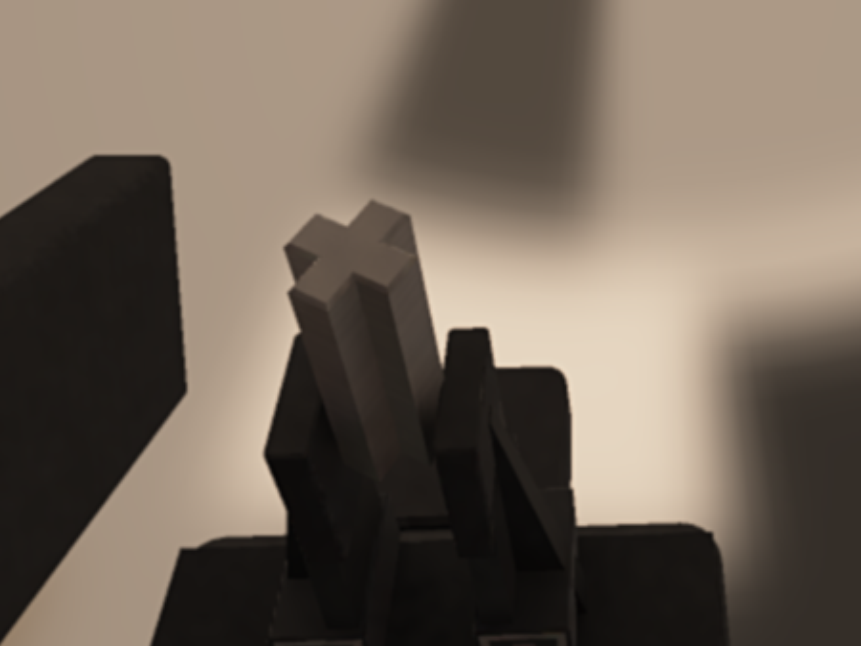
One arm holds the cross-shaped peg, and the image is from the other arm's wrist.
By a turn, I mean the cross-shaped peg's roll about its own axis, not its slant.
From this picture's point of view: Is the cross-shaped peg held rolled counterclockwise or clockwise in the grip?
clockwise
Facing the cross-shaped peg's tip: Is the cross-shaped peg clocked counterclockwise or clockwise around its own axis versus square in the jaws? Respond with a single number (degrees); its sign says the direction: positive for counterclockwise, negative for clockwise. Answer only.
-28
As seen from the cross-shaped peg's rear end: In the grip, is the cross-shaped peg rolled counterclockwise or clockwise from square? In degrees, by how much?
counterclockwise, 28 degrees
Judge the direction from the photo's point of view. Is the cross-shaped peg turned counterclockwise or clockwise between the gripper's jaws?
clockwise
